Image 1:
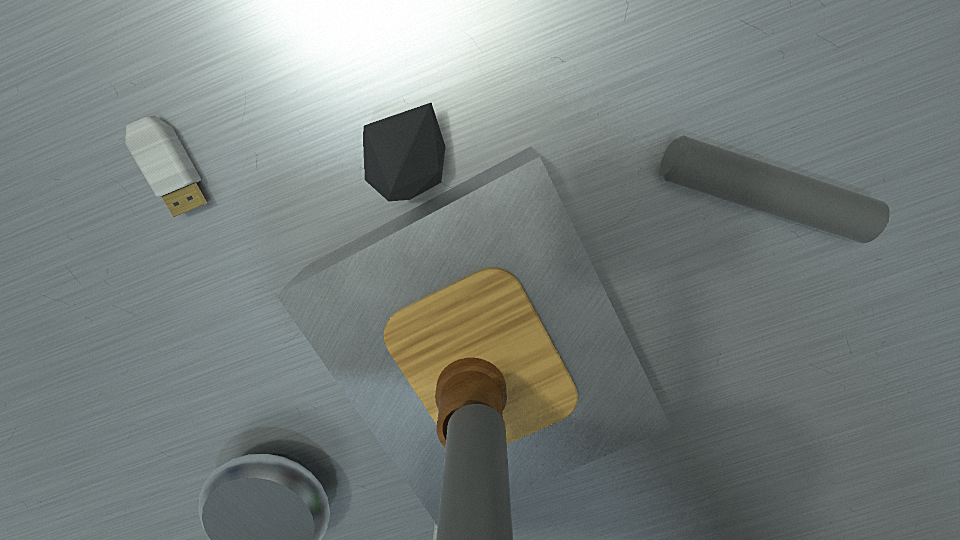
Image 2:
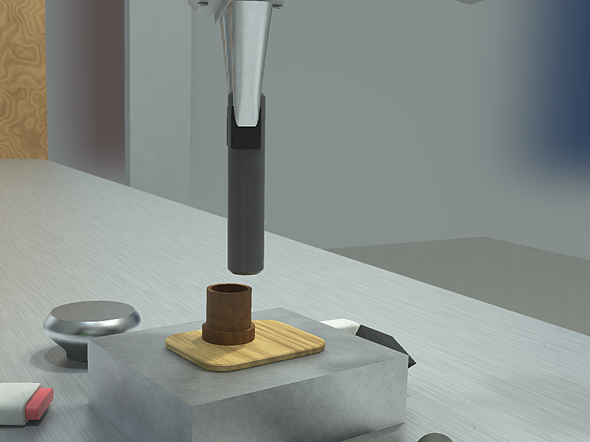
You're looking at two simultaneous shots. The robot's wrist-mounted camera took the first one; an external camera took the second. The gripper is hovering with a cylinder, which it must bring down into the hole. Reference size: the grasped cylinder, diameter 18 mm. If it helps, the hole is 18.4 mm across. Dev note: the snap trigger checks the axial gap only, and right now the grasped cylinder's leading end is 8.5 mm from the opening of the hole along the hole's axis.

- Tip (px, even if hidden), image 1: (476, 424)
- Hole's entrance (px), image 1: (469, 429)
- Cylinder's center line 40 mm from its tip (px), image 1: (474, 527)
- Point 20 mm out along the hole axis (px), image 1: (468, 470)
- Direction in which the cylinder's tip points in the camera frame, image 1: [0.00, -0.33, 0.94]
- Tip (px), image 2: (245, 272)
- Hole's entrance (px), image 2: (229, 288)
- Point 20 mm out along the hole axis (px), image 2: (229, 248)
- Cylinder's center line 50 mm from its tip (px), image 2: (246, 170)
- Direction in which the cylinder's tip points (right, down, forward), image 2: [-0.01, 0.99, 0.15]
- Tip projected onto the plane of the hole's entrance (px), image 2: (245, 289)
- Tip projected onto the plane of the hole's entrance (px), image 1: (476, 409)
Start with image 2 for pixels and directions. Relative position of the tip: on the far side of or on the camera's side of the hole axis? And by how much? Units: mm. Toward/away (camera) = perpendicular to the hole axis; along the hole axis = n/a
Camera's side, 1.6 mm
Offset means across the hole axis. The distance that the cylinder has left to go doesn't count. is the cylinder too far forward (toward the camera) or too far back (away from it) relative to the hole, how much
too far forward, 1.6 mm
